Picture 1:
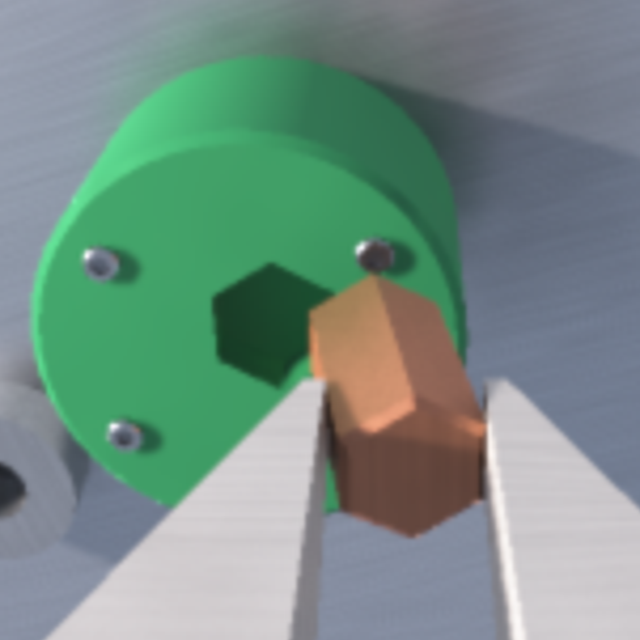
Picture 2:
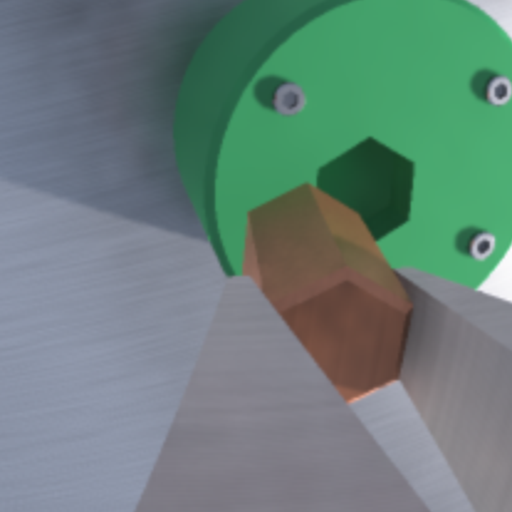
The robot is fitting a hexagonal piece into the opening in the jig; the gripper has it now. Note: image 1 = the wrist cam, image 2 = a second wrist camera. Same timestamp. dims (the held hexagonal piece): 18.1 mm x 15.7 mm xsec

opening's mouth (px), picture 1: [275, 327]
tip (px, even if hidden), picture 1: [373, 336]
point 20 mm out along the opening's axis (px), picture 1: [261, 402]
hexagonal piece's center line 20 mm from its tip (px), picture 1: [397, 416]
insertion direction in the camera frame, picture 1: [-0.05, -0.45, 0.89]
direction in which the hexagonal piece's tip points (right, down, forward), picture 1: [-0.20, -0.44, 0.87]
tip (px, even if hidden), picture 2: [299, 240]
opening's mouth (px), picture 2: [364, 195]
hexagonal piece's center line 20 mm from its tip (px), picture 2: [320, 300]
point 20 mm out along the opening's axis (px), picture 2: [417, 240]
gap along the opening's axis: 9.3 mm
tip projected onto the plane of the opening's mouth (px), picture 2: [282, 219]
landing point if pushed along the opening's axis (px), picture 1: [374, 304]
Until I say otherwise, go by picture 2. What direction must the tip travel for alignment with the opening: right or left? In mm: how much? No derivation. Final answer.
13.3 mm right
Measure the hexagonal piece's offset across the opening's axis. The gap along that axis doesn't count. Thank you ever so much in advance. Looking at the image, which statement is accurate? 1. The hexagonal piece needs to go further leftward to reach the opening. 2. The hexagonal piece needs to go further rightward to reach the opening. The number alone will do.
2
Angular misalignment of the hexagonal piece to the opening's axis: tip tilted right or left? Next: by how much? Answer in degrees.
9° right
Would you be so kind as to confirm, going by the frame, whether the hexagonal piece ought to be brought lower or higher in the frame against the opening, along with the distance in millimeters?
Higher, 2.9 mm
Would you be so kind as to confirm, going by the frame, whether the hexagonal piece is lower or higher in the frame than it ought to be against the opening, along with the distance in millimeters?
Lower, 2.9 mm
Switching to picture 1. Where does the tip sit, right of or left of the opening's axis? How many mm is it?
12.6 mm right
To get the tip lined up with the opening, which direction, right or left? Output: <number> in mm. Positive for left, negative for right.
+12.6
